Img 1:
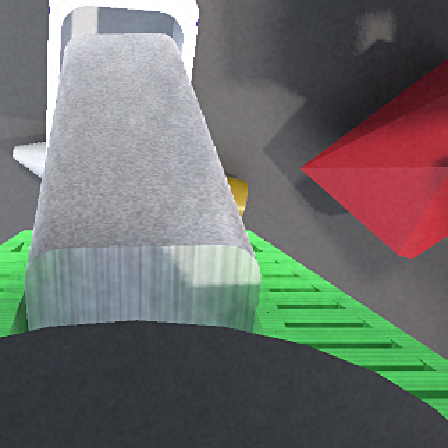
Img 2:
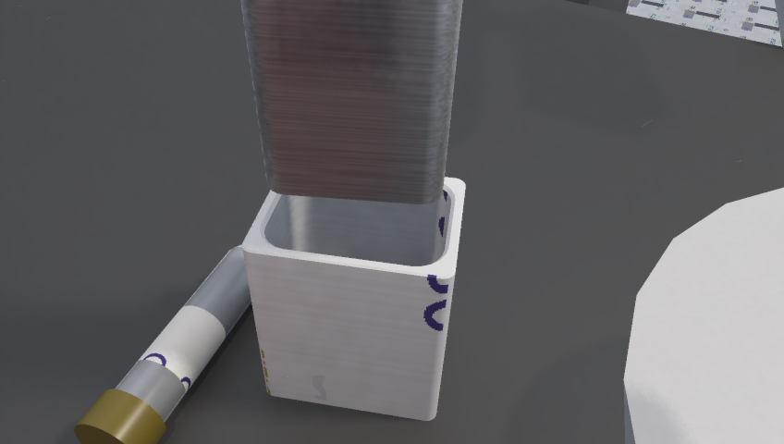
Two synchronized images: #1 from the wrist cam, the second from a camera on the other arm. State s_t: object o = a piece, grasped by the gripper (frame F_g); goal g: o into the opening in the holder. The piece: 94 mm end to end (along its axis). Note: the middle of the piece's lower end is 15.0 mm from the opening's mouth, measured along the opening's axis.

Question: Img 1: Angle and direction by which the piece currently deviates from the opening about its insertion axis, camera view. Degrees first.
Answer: 5° counterclockwise
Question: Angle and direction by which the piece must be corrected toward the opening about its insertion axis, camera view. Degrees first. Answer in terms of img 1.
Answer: 5° clockwise
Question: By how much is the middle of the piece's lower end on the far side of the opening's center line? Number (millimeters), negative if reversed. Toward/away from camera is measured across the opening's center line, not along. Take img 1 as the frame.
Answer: 0
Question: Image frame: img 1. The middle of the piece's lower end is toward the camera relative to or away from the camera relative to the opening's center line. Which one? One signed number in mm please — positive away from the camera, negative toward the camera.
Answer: 0
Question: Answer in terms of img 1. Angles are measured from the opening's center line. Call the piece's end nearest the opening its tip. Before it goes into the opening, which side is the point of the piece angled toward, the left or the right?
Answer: It's angled toward the left.
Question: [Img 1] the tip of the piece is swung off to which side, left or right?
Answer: left
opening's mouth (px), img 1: (118, 91)
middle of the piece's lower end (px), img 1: (122, 111)
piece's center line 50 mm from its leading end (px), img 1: (129, 208)
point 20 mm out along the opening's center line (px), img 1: (116, 118)
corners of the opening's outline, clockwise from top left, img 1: (61, 3), (186, 14), (169, 169), (56, 160)
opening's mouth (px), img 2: (361, 211)
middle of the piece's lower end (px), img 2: (359, 161)
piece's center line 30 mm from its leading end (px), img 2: (357, 30)
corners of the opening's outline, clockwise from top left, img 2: (294, 165), (454, 183), (441, 267), (255, 242)
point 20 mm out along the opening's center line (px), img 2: (360, 138)
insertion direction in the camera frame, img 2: [-0.02, 0.77, 0.64]
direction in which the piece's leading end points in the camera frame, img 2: [-0.02, 0.74, 0.67]
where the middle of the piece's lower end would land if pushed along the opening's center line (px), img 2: (359, 214)
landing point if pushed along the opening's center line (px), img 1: (123, 91)
